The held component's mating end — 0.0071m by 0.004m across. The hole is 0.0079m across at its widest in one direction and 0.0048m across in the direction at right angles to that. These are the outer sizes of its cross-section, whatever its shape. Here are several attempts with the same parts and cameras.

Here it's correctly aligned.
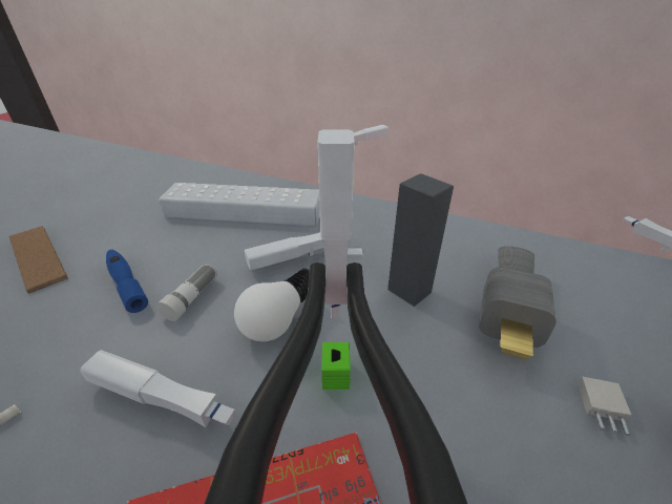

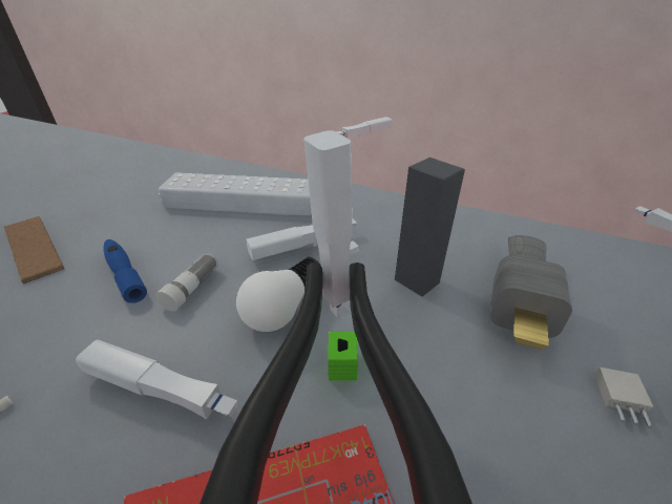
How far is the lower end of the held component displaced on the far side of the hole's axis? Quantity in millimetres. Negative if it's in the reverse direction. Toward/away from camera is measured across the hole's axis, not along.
+2.8
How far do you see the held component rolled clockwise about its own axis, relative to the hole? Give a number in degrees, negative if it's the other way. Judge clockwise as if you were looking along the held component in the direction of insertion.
-31

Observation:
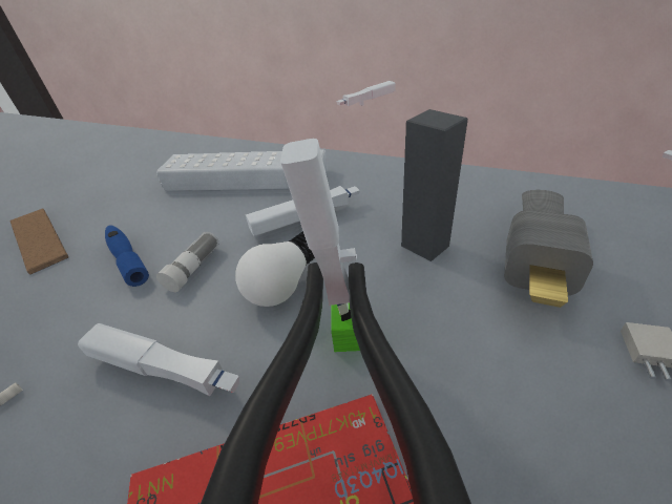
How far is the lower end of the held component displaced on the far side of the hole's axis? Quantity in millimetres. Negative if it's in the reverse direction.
+1.5
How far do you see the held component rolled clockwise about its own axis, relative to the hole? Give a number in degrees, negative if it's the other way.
0

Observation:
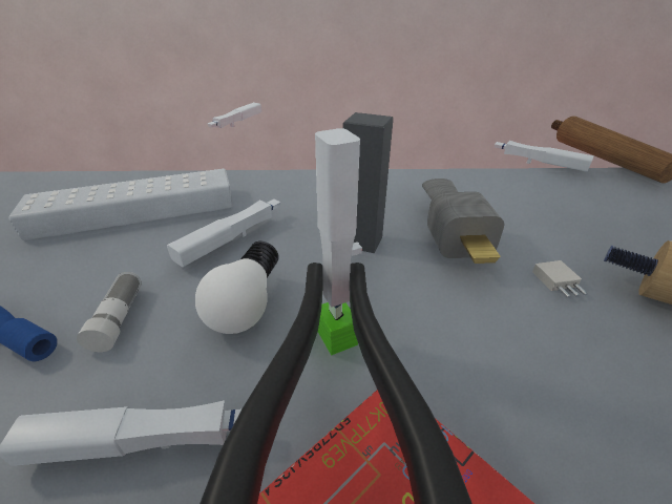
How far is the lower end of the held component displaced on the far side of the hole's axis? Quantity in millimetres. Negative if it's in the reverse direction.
-0.1
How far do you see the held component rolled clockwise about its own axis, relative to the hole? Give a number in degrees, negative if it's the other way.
0

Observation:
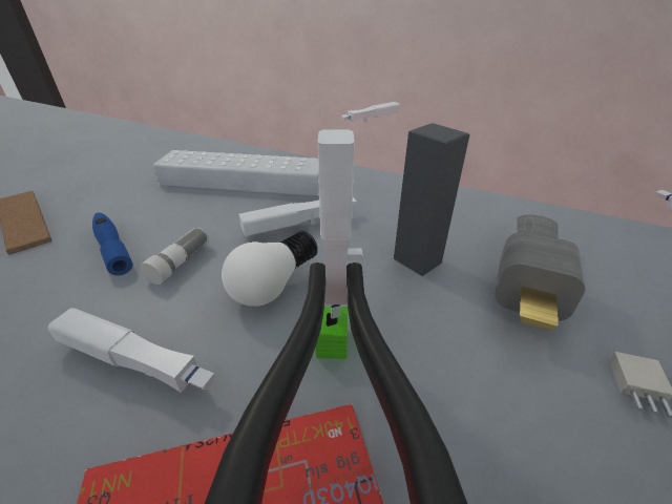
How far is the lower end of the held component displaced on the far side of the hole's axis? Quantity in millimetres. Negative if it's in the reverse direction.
+3.8
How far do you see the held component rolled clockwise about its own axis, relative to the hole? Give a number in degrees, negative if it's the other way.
-2

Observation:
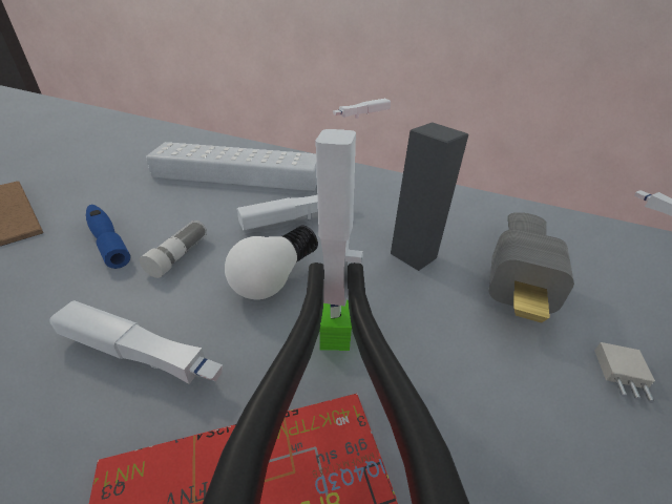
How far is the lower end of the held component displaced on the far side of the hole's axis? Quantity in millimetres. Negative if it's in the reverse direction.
-1.3
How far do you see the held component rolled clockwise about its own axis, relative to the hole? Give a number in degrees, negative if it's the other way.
+11

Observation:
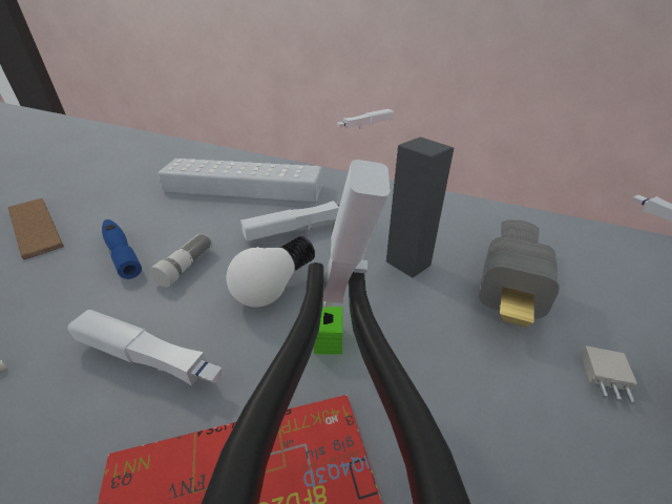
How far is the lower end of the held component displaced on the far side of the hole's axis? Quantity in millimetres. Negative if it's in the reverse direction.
0.0
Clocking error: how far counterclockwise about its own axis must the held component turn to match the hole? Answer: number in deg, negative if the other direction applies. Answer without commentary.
-1
